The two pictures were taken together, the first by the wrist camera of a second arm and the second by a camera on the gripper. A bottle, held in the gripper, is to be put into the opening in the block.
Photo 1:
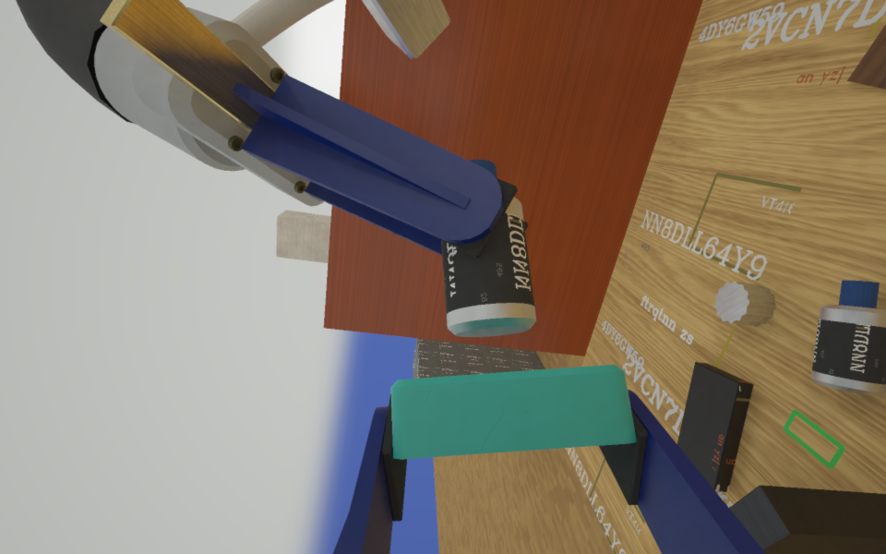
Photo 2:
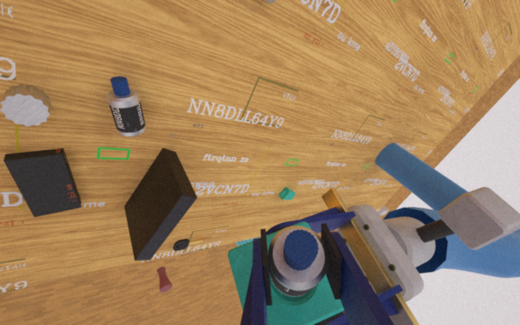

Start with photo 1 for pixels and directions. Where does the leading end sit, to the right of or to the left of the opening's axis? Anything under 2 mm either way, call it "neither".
neither
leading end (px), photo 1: (492, 332)
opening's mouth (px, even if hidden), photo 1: (495, 374)
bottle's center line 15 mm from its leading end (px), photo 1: (487, 279)
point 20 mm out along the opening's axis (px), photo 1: (487, 301)
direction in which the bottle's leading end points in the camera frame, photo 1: [0.07, 0.96, -0.25]
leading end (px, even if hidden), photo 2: (292, 270)
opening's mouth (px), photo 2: (291, 274)
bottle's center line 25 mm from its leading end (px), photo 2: (296, 260)
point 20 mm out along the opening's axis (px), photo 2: (294, 268)
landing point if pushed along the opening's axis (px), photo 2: (291, 274)
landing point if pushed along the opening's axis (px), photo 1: (496, 374)
